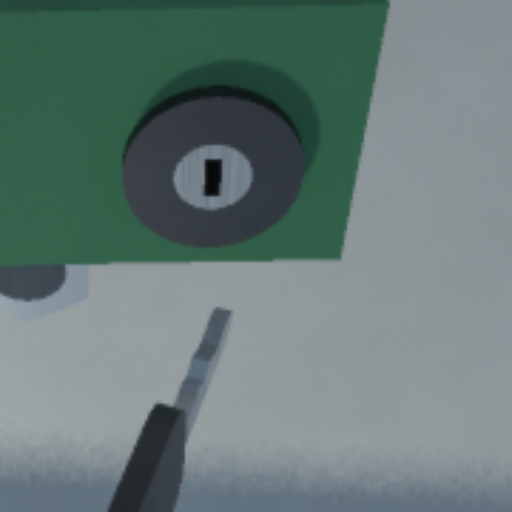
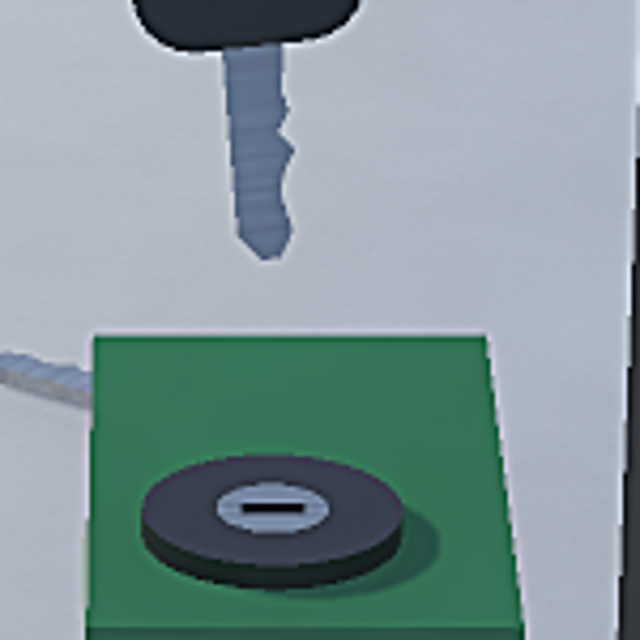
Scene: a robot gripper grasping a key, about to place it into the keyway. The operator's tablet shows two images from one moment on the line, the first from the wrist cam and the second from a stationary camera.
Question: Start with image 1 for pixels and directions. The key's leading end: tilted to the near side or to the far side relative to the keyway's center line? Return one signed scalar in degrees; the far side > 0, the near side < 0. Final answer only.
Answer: -4
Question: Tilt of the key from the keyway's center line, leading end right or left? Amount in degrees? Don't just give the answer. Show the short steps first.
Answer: Leading end at [224, 313]
30 mm back along its center line: [160, 471]
If it were straight, that would be at [237, 468]
The difference has a component of 77.5 px left
At about 7.2 px/mm, that's 77.5 / 7.2 = 10.8 mm
Its tail end leans asin(10.8 / 30) = 21° that way, so its leading end points right
Answer: Right, 21 deg
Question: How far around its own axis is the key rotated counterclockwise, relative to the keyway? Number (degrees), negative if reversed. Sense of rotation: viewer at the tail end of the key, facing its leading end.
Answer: -1
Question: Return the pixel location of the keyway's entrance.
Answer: [212, 177]
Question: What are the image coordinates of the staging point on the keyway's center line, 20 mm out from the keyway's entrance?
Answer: [219, 255]
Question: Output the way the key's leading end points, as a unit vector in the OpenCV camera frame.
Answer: [0.35, -0.80, 0.48]
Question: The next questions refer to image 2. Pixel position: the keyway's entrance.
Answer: [272, 508]
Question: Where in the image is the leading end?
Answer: [271, 258]
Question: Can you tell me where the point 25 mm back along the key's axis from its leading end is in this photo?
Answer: [254, 42]
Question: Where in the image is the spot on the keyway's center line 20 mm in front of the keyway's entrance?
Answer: [277, 355]
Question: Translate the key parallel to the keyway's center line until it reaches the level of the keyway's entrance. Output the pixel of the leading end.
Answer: [263, 508]
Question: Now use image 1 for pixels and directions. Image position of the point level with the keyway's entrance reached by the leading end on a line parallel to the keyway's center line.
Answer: [212, 182]
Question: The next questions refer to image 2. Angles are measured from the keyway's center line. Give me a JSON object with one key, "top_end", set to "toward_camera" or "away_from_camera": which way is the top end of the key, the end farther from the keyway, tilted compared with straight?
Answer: {"top_end": "away_from_camera"}
